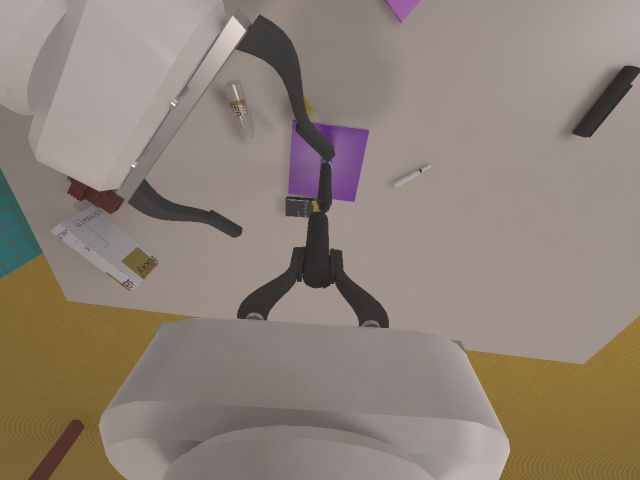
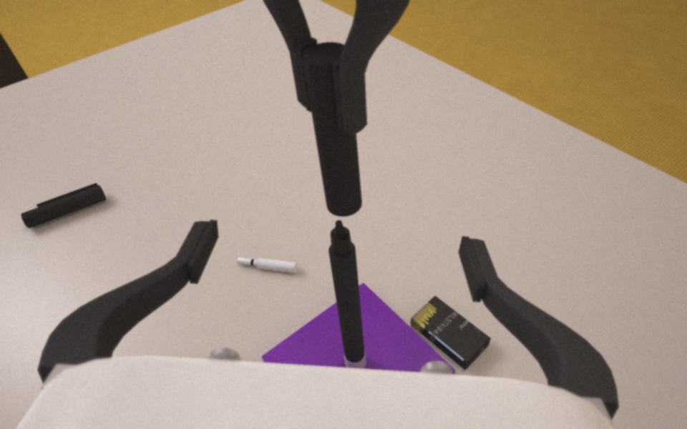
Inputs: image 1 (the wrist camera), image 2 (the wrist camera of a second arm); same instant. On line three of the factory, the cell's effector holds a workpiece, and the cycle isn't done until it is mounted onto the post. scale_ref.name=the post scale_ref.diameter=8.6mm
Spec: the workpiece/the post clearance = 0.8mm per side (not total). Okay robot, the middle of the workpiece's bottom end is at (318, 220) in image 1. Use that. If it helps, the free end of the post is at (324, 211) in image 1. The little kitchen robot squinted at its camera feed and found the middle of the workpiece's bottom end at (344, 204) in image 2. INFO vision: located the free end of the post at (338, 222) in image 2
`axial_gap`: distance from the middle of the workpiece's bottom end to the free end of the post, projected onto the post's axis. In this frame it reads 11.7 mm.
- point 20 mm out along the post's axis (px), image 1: (323, 225)
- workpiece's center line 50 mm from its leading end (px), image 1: (316, 267)
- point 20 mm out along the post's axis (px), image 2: (334, 183)
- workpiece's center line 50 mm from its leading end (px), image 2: (329, 78)
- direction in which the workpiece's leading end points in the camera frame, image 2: [0.09, 0.69, 0.72]
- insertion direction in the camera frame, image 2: [0.07, 0.68, 0.73]
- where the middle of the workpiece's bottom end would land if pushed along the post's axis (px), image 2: (346, 226)
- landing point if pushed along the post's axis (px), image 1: (318, 212)
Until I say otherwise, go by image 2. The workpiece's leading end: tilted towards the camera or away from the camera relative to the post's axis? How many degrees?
towards, 0.9°
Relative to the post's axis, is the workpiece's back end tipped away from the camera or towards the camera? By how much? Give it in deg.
away, 0.9°
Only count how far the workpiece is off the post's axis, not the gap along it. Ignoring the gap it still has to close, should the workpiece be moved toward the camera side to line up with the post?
No
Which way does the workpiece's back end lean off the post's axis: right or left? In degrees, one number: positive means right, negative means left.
-0.7
